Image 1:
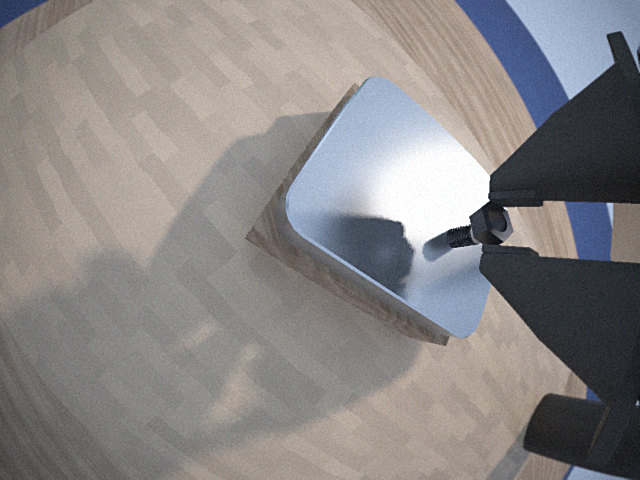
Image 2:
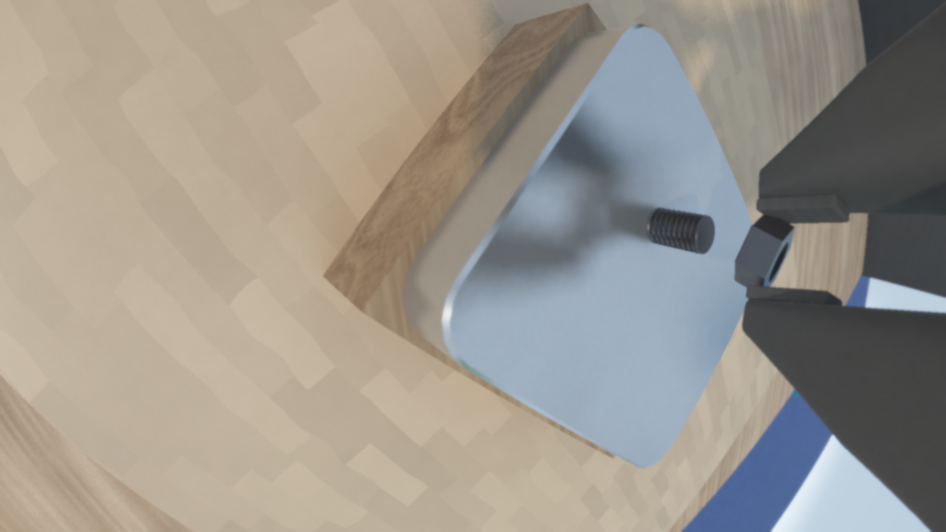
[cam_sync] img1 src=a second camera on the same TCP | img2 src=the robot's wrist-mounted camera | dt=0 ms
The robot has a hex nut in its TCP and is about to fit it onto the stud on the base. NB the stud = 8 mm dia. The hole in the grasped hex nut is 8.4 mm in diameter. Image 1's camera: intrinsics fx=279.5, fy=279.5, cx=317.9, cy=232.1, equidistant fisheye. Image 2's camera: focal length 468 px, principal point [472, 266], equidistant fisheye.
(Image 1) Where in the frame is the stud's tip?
[476, 233]

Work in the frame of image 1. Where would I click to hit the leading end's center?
[484, 228]

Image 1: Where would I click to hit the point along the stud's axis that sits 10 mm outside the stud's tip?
[499, 229]

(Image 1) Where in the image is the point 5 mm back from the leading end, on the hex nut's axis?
[494, 222]

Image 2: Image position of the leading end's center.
[749, 246]

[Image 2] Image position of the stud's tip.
[706, 235]

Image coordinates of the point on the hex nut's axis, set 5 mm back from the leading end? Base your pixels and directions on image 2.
[771, 257]

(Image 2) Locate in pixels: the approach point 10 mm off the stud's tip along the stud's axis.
[751, 244]

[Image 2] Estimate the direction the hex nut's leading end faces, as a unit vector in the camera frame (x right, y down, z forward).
[-0.61, -0.46, 0.65]

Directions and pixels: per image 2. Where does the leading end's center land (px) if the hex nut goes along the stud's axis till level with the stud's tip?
[717, 239]

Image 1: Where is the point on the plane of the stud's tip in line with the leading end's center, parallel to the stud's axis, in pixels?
[467, 232]

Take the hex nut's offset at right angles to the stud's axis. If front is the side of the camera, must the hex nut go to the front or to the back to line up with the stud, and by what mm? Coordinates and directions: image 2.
To the front, 5.2 mm.

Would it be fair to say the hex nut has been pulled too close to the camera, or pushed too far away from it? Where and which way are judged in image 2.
pushed

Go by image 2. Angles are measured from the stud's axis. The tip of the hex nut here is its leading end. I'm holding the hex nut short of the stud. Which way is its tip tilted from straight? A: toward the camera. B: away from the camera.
A

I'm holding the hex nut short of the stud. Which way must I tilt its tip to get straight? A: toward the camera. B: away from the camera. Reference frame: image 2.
B

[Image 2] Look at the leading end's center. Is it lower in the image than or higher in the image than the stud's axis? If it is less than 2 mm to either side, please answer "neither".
neither

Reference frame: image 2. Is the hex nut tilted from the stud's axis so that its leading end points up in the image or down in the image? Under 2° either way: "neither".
Up

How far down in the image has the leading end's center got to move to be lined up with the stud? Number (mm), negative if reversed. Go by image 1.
1.1
